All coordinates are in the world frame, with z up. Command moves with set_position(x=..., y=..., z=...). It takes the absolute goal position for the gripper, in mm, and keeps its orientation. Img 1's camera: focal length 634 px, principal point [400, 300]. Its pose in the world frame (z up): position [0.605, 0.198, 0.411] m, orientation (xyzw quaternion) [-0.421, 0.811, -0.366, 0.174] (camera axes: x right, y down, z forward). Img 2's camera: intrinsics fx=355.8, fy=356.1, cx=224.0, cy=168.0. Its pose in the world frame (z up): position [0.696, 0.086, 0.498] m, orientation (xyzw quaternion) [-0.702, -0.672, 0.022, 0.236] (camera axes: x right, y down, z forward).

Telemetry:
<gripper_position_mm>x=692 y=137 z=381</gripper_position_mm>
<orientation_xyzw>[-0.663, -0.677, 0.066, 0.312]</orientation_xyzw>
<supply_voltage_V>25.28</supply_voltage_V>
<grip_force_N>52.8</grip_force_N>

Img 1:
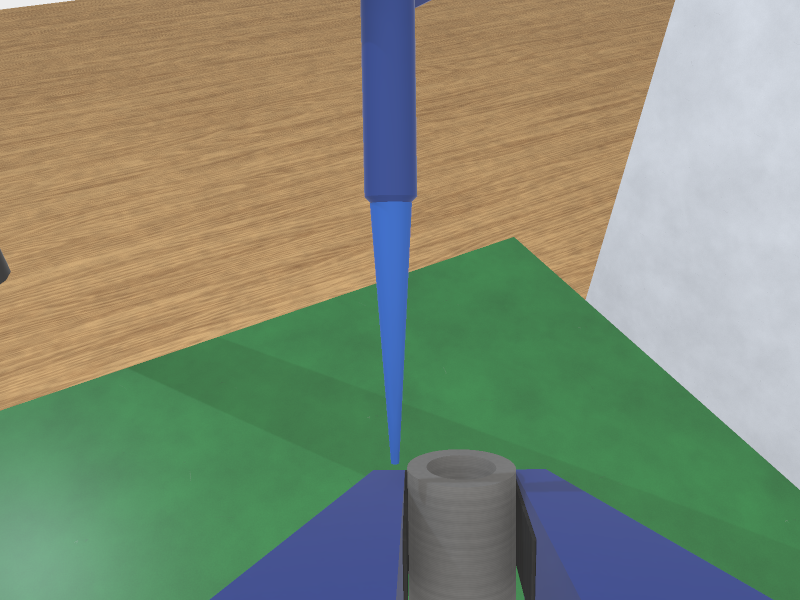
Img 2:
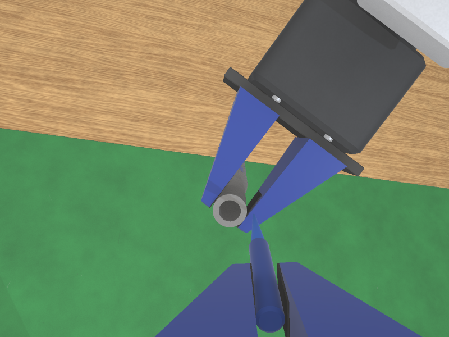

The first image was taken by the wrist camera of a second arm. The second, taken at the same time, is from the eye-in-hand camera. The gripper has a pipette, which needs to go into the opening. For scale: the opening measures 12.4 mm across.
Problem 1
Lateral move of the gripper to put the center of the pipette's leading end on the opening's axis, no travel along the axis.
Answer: set_position(x=689, y=124, z=377)
